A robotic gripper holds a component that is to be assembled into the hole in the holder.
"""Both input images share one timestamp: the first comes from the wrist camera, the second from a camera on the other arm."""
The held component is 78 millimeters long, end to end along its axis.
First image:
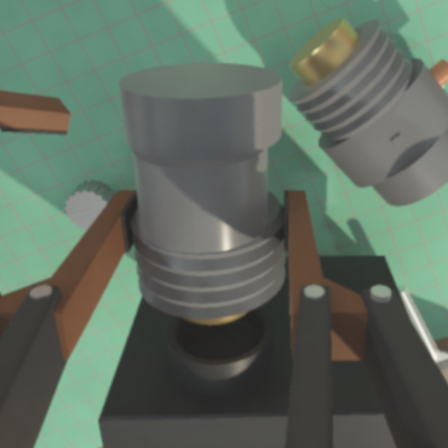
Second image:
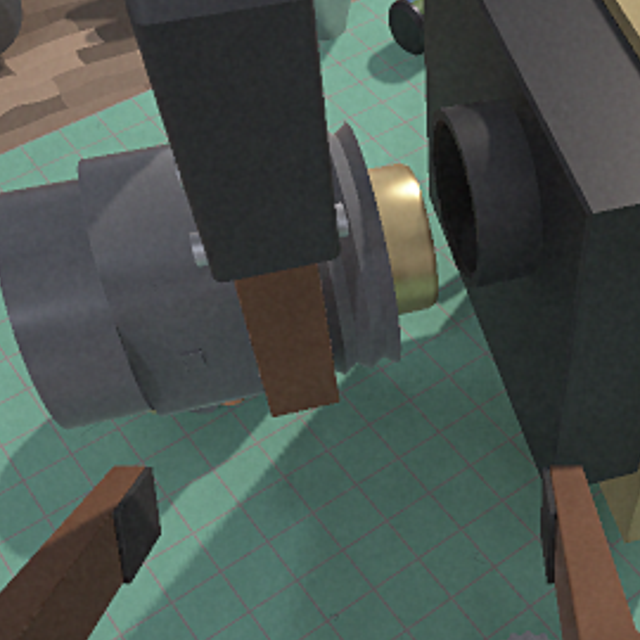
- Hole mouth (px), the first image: x=220, y=327
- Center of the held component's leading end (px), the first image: x=214, y=298
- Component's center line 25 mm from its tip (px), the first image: x=210, y=236
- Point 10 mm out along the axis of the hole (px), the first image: x=219, y=303
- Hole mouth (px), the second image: x=454, y=201
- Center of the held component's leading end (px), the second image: x=420, y=235
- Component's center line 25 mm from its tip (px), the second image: x=303, y=259
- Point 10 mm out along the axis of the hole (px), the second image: x=408, y=210
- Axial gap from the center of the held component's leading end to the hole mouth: 8.3 mm
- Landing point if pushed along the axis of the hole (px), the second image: x=457, y=228
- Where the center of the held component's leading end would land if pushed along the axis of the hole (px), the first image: x=215, y=317
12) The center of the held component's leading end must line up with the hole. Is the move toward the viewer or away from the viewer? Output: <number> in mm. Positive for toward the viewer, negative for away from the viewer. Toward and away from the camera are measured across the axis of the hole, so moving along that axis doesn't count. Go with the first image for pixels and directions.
5.8
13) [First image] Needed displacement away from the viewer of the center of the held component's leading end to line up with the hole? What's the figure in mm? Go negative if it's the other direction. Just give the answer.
-5.8
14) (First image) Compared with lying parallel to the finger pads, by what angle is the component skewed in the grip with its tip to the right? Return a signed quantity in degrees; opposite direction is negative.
-0.1
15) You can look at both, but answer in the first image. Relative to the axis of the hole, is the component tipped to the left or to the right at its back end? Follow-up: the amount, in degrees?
Right, 0.1°
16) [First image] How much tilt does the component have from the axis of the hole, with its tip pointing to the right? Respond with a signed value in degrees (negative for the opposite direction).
-0.1
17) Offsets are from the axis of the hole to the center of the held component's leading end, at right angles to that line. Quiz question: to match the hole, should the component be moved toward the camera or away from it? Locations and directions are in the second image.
Toward it
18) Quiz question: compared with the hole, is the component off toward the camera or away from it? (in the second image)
Away from it
